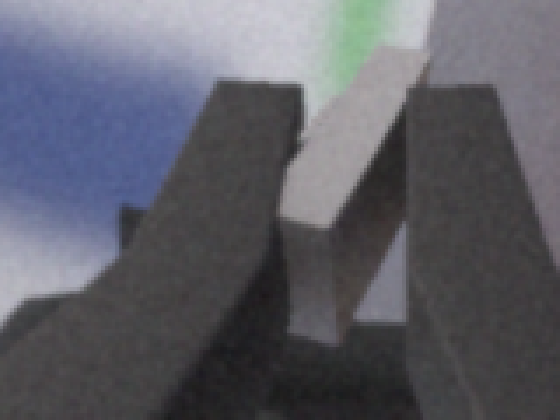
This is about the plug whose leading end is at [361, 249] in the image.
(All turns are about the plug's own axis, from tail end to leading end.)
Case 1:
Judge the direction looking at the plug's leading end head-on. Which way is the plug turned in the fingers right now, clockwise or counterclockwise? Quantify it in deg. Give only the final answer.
counterclockwise, 18°

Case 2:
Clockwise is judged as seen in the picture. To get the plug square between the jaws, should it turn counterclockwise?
yes

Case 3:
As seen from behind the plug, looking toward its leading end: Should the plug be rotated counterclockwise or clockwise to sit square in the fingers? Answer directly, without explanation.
counterclockwise

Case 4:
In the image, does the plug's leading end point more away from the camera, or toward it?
away
